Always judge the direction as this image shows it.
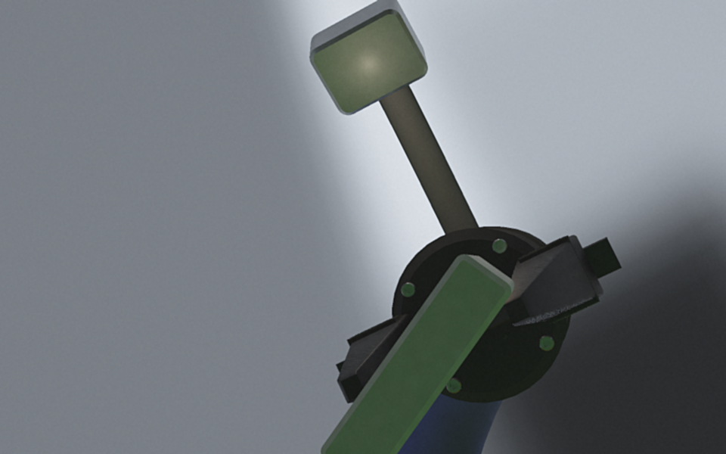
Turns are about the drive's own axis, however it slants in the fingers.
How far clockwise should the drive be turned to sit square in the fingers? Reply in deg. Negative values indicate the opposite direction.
29
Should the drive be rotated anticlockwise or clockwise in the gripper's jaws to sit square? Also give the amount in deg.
Clockwise, 29°
